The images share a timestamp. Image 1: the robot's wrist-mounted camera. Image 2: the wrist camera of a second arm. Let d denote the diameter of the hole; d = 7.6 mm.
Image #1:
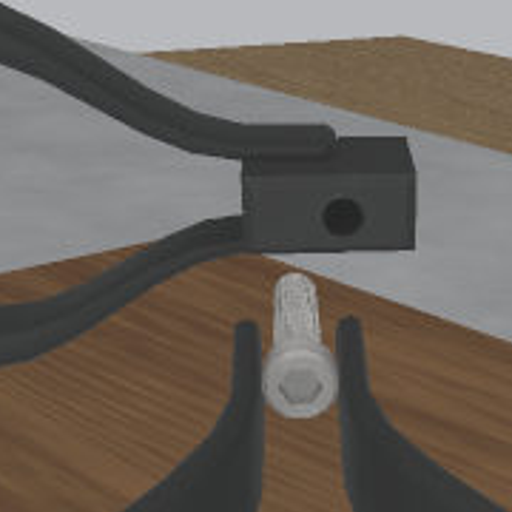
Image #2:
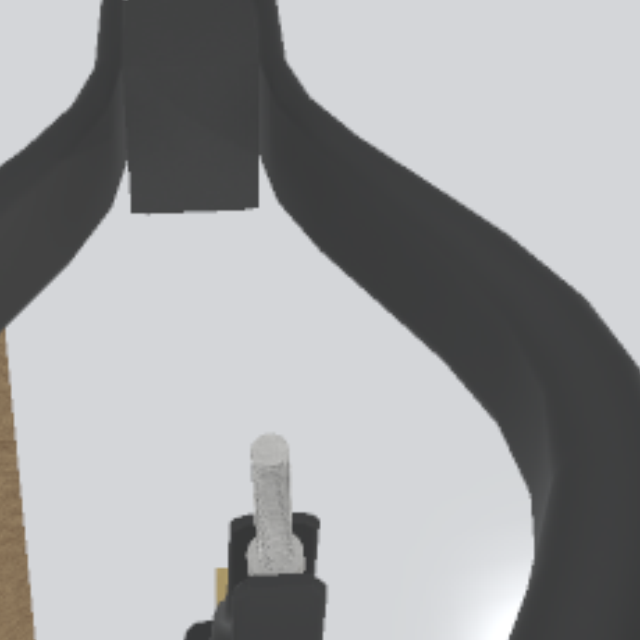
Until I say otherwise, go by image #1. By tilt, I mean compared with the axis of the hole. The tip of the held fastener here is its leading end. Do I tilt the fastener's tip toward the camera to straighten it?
Yes.
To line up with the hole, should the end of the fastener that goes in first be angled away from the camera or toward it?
toward
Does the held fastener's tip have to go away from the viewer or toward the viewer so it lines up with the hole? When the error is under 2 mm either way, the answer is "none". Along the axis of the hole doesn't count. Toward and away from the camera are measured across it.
Away
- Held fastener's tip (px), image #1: [294, 291]
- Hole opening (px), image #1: [343, 217]
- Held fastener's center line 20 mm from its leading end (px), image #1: [298, 350]
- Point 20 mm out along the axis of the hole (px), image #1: [348, 261]
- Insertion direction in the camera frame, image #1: [-0.11, -0.45, 0.88]
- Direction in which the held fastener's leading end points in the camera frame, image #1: [-0.13, -0.41, 0.90]
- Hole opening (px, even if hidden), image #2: [193, 133]
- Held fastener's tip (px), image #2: [269, 448]
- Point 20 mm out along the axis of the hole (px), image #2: [196, 244]
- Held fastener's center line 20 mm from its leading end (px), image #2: [274, 530]
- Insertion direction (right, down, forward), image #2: [0.03, -0.85, -0.53]
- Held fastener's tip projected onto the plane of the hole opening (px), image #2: [273, 172]
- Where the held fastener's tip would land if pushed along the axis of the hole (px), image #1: [290, 165]
